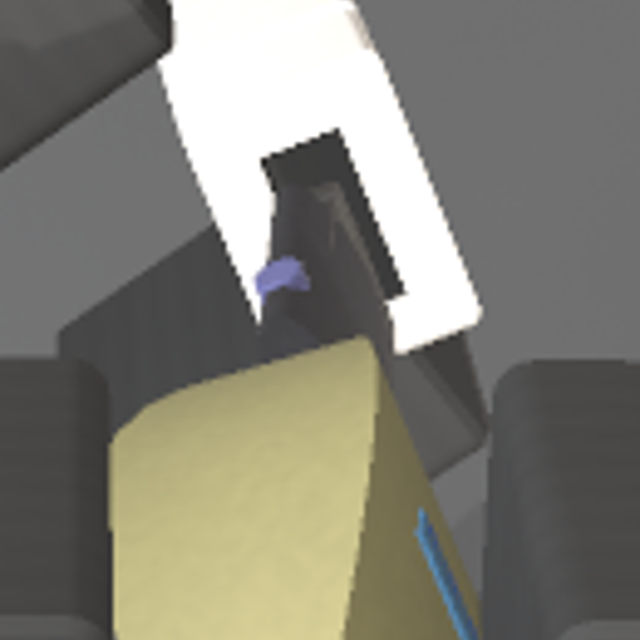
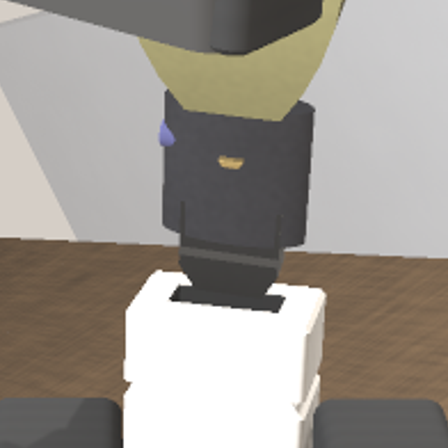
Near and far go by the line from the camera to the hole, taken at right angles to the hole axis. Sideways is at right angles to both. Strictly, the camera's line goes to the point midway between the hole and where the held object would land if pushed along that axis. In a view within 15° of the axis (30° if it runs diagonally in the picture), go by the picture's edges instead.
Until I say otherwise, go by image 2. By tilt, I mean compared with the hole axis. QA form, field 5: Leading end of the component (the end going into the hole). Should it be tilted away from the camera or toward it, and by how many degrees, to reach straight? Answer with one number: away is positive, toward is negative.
-12°
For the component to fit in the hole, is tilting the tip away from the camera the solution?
No
